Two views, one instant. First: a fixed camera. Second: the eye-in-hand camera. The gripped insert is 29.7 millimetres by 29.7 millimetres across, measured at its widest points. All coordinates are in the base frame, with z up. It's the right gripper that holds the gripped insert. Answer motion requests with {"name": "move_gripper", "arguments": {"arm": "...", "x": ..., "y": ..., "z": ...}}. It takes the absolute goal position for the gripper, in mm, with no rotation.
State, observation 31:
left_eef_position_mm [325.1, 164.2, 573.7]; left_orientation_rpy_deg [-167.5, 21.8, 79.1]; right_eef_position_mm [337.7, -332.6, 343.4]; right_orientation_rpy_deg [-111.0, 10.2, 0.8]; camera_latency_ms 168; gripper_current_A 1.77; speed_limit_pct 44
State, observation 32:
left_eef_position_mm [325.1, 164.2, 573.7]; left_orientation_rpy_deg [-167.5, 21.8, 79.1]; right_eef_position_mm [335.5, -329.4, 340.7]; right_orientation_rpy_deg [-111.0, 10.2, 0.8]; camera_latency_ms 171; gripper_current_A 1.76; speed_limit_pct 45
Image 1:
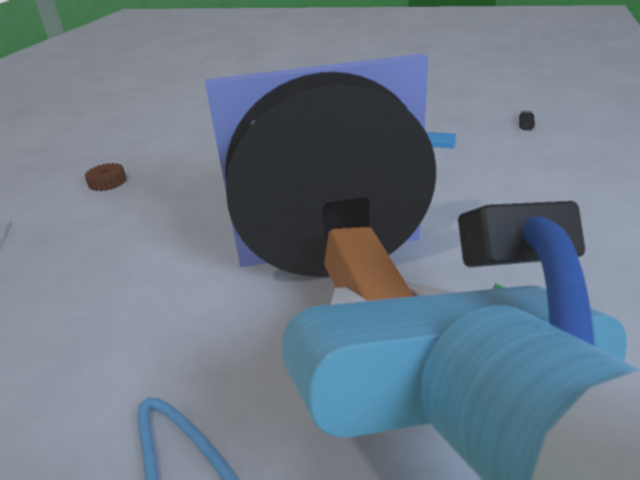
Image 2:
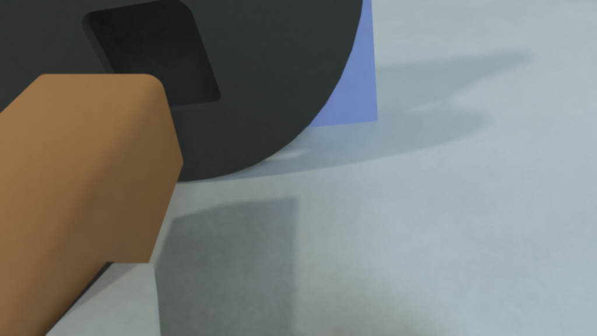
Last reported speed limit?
45%
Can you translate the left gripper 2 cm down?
{"name": "move_gripper", "arguments": {"arm": "left", "x": 325.1, "y": 164.2, "z": 553.7}}
